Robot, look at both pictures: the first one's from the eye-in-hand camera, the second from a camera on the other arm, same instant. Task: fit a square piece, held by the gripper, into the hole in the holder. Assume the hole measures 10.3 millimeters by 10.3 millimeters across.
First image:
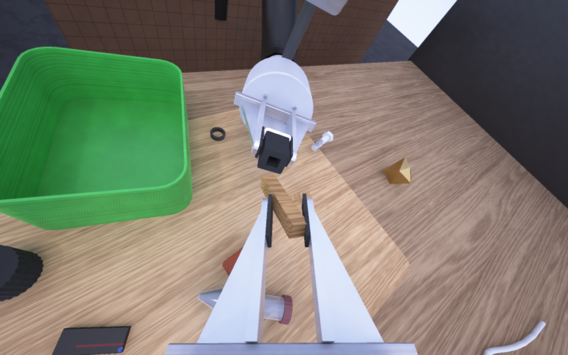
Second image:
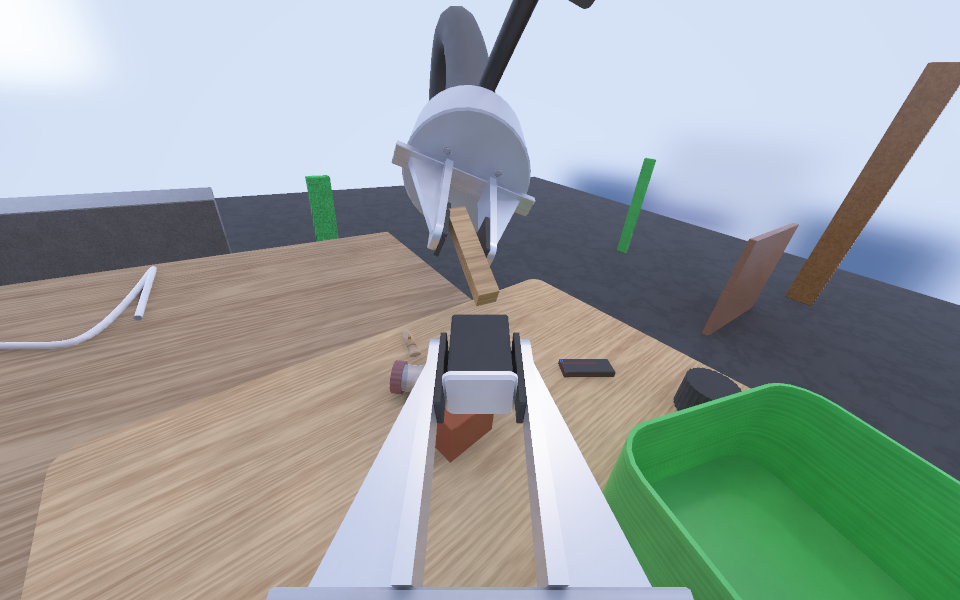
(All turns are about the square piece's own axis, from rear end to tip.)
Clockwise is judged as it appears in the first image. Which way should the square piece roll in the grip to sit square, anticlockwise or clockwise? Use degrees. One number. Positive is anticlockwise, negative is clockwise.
17
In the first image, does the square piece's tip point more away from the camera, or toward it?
away
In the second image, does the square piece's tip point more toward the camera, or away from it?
toward
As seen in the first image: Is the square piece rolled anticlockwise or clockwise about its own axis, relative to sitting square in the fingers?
clockwise
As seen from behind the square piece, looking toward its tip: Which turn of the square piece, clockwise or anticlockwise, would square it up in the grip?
anticlockwise
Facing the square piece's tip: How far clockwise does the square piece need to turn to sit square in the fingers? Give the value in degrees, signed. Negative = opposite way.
17
